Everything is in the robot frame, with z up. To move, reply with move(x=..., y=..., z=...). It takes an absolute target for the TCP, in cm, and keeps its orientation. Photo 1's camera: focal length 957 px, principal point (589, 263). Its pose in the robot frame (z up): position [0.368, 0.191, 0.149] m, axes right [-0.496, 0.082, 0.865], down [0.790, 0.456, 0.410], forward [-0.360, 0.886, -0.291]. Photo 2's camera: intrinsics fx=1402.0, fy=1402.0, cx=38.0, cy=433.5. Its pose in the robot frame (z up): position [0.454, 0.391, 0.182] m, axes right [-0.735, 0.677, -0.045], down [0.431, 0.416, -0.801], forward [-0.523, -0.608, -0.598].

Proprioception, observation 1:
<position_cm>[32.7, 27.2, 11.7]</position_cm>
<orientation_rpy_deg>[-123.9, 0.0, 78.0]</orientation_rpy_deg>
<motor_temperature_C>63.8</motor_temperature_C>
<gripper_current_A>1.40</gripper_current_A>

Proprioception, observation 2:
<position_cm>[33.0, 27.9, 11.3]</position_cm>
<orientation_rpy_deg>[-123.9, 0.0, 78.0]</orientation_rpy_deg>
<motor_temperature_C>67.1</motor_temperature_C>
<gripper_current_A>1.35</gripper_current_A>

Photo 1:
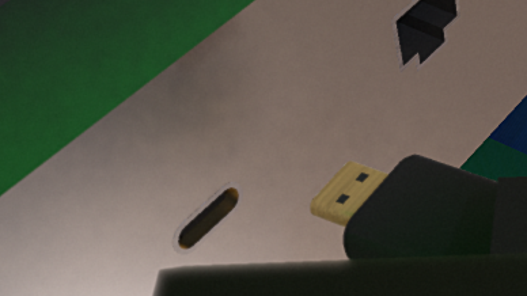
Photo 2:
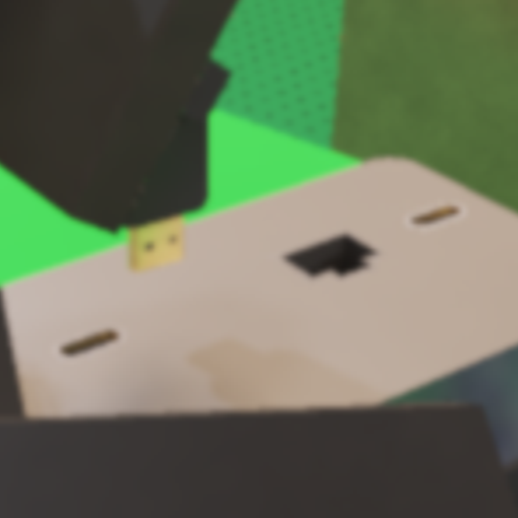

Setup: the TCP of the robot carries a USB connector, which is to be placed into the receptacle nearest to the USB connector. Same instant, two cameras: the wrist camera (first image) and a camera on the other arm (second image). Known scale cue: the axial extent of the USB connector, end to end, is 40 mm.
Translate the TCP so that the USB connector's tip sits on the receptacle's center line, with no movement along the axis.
move(x=34.0, y=27.7, z=11.3)
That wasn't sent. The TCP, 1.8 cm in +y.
move(x=33.0, y=29.7, z=11.3)
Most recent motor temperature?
67.1 C
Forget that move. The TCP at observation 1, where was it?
[32.7, 27.2, 11.7]
